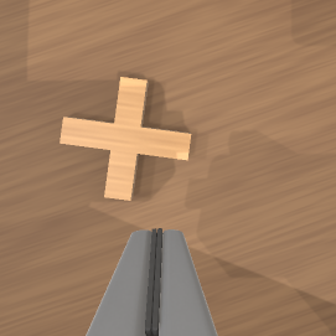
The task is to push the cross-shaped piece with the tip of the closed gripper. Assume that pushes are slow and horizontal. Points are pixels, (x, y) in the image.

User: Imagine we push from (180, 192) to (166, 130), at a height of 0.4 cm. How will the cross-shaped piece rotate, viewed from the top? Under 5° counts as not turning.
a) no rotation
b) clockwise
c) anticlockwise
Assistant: c
